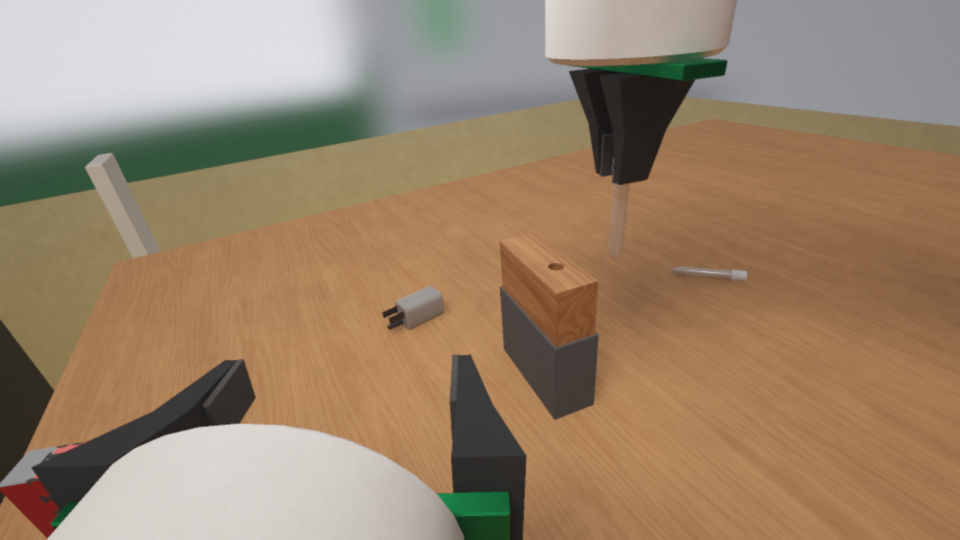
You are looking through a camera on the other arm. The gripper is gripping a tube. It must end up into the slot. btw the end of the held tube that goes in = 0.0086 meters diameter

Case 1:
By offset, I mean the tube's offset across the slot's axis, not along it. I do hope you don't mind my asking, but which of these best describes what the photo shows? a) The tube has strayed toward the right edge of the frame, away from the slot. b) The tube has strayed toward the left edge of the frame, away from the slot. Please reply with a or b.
a
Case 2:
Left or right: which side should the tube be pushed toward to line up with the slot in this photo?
left
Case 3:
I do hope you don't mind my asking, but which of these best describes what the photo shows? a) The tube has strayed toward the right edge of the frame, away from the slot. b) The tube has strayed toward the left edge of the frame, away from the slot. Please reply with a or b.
a
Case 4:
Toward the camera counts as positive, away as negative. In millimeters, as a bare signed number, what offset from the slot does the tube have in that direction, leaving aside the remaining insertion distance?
4
